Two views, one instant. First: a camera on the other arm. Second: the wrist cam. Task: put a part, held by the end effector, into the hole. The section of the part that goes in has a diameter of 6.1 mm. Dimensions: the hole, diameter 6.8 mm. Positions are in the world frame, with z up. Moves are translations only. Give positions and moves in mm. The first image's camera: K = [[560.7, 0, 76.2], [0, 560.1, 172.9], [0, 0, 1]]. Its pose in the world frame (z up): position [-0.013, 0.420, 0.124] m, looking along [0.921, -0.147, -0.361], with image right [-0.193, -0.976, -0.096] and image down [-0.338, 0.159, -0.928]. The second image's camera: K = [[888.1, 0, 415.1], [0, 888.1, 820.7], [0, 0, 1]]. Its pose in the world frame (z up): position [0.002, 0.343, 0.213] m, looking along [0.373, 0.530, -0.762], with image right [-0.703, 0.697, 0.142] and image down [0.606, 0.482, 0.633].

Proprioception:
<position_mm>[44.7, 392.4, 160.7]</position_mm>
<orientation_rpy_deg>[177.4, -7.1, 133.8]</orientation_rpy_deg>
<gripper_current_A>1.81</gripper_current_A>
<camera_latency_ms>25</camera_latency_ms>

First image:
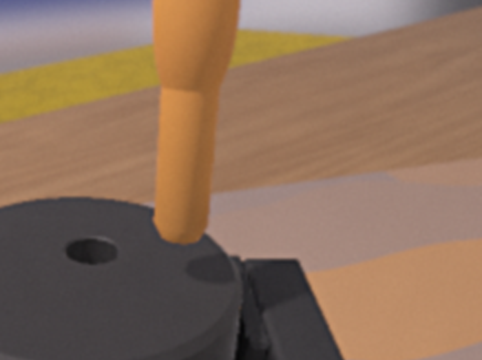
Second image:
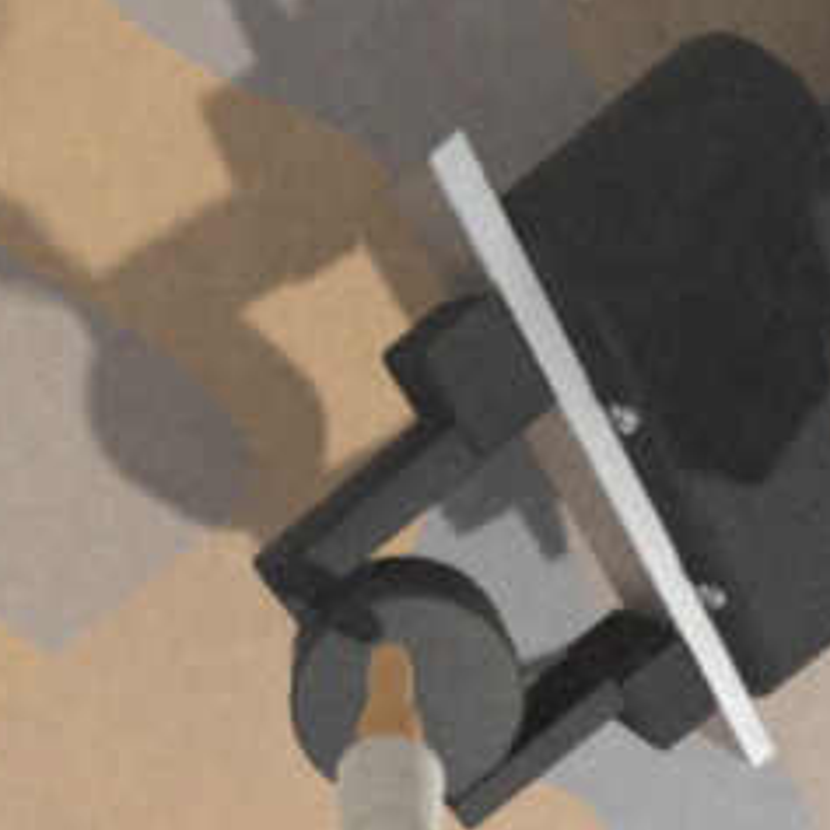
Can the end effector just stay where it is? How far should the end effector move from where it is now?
[0.0, 0.0, 0.0]
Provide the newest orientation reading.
[177.4, -7.1, 133.8]
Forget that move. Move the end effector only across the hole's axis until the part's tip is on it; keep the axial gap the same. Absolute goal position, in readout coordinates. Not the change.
[52.8, 400.7, 161.8]
